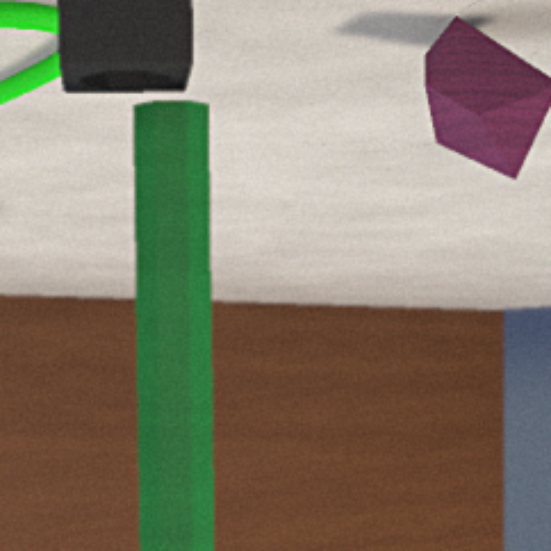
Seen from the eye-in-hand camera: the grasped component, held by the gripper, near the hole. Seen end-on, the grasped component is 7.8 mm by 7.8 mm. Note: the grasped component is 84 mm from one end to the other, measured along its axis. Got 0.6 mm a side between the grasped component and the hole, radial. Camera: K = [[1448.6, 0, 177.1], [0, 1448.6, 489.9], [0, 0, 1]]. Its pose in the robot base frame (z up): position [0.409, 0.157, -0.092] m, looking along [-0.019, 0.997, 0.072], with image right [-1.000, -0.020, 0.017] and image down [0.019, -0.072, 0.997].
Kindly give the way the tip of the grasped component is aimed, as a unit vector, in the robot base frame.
[0.00, 0.00, -1.00]
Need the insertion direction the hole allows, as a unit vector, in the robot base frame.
[0.00, 0.00, -1.00]
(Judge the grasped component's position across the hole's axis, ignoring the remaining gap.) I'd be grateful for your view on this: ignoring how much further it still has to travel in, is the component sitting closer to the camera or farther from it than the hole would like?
farther
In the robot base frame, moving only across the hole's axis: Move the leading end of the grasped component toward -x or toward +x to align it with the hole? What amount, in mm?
+x, 4.6 mm
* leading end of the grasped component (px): [171, 107]
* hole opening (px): [125, 80]
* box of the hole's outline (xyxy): [80, 70, 170, 89]
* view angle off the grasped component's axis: 79 deg
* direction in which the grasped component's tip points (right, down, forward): [-0.01, -1.00, -0.07]
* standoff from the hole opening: 2.1 mm
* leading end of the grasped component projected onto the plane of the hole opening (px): [170, 86]
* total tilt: 0 deg
